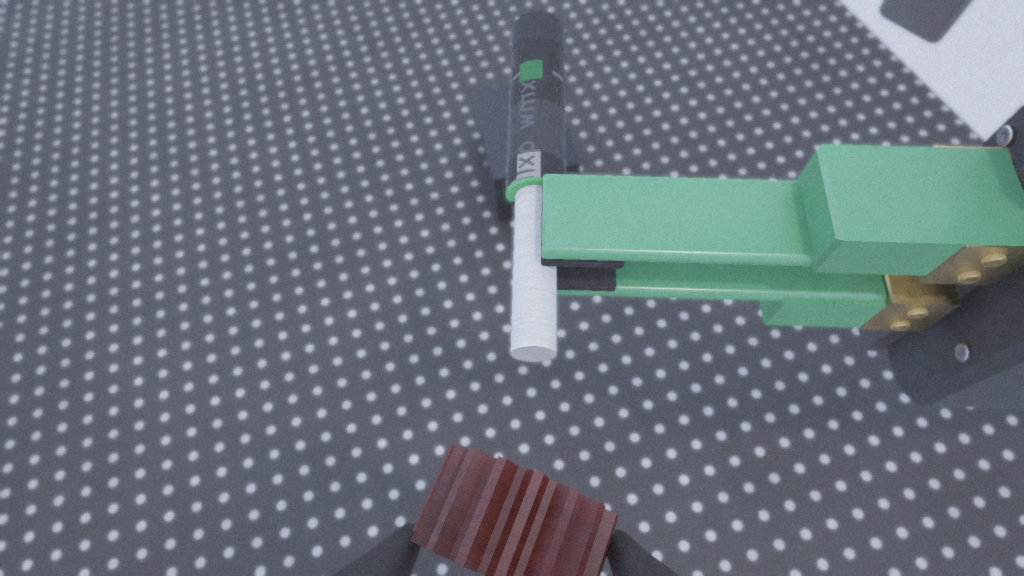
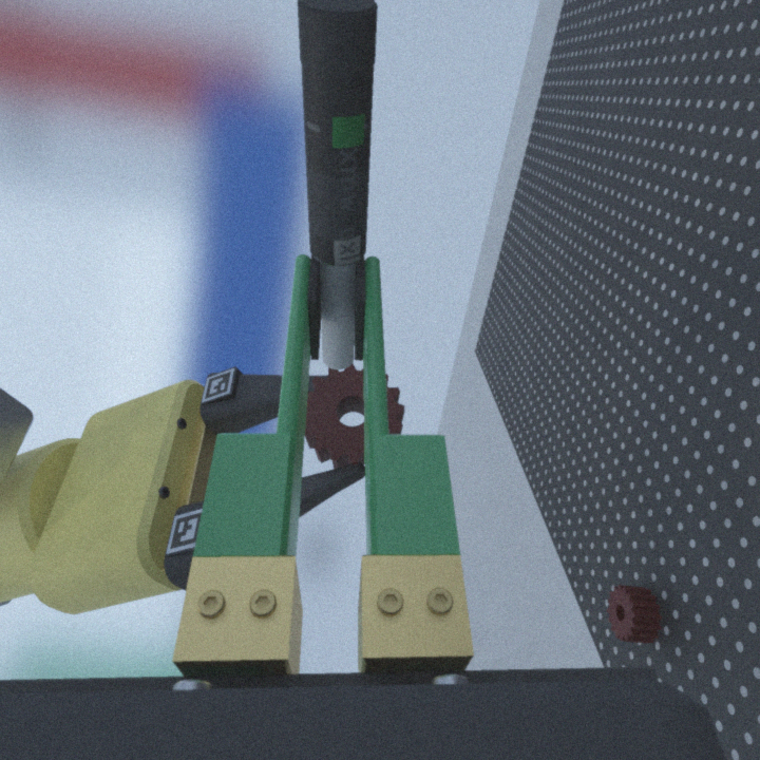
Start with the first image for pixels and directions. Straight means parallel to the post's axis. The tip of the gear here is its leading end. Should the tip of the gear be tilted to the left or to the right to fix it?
The tip should be tilted to the left.

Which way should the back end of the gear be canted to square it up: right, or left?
It should be canted right.

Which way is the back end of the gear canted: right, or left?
It's canted left.

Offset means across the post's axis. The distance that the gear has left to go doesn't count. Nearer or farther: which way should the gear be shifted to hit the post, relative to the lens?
Nearer

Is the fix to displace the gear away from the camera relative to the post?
No

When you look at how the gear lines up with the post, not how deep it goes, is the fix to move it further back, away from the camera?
No

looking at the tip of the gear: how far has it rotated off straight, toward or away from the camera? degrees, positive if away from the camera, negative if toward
-2°
